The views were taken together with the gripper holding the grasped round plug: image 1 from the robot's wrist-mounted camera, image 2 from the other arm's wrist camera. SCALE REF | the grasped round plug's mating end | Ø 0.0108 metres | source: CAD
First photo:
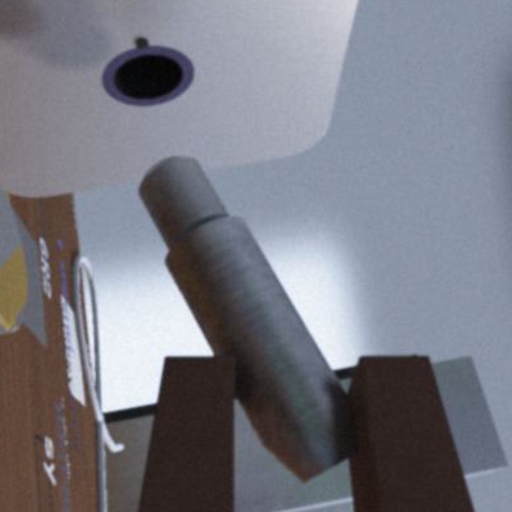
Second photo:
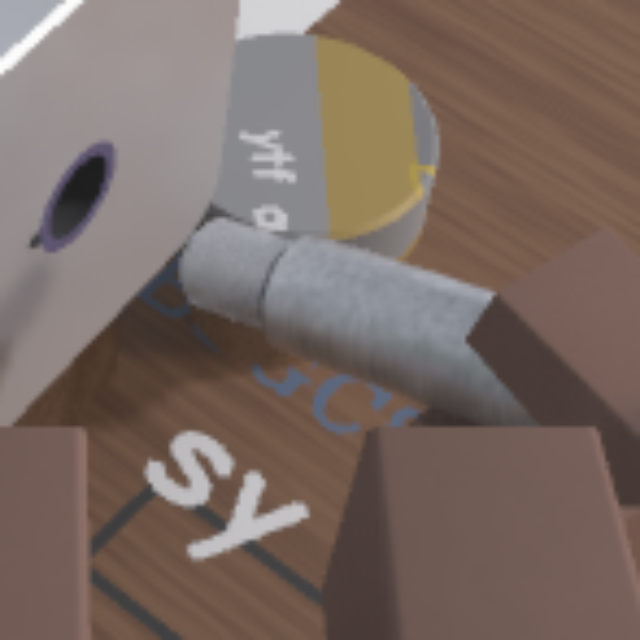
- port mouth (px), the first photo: (148,77)
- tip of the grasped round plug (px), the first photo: (164,171)
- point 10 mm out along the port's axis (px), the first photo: (157,130)
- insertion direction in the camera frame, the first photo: [-0.18, -0.93, 0.30]
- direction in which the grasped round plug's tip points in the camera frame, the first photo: [-0.47, -0.84, 0.28]
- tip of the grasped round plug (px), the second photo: (199,258)
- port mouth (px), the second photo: (78,197)
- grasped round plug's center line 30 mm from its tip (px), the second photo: (419,334)
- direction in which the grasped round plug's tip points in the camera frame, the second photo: [-0.75, -0.27, 0.61]
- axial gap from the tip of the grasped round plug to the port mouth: 17 mm
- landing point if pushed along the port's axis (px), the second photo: (84,190)
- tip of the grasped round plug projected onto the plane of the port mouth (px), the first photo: (149,83)

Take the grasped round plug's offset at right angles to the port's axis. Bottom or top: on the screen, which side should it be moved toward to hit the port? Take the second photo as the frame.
bottom

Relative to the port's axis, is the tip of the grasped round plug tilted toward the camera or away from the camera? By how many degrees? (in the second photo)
away, 15°

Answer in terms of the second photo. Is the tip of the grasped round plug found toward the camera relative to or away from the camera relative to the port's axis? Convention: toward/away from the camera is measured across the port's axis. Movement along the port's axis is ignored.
away

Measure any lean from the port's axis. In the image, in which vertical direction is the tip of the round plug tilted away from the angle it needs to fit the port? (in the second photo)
Down
